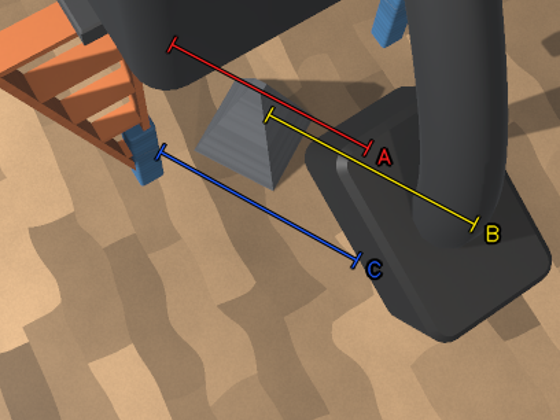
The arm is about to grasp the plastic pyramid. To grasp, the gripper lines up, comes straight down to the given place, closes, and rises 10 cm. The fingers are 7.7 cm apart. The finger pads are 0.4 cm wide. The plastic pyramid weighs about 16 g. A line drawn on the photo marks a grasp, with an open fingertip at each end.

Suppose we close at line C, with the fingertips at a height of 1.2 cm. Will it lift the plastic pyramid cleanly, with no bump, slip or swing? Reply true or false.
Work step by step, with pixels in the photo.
Open fingertips: (160, 151) and (356, 260)
Way in: clear.
Between the pads: nothing. They close 1.1 cm to the side of it.
Answer: false
